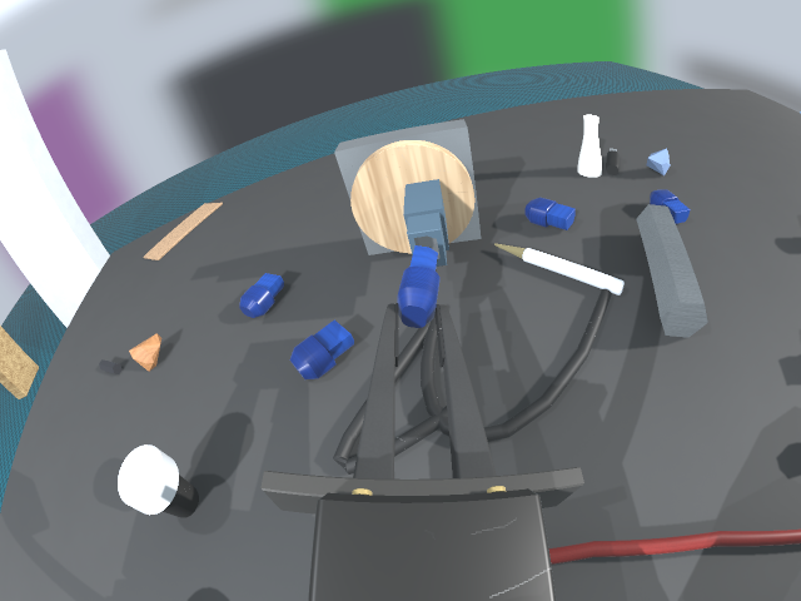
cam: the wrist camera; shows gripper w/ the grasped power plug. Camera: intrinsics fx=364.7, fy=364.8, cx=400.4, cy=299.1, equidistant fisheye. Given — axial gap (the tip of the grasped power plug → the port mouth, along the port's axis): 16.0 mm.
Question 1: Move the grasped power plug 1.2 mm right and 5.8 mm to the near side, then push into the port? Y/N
No. That move goes the wrong way. Swing the grasped power plug's rear end 8.4 deg right and 4.7 deg to the near side, pivoting on its tip. Turn it 14.1 deg counterclockwise, as seen from its rear end. Shift the grasped power plug 1.2 mm right and 5.8 mm to the far side. Then push it straight in.
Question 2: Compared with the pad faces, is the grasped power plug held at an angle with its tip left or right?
Right
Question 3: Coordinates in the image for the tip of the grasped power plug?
(425, 260)
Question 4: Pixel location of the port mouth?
(427, 250)
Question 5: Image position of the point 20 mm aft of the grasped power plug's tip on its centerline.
(419, 291)
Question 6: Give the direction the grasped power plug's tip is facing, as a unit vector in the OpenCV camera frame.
[0.18, -0.74, 0.65]
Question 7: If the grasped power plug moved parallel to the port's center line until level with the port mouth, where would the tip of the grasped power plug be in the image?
(425, 240)
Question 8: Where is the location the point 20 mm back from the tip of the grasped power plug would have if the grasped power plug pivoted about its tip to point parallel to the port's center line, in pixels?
(426, 289)
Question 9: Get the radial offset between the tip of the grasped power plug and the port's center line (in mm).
5.9 mm
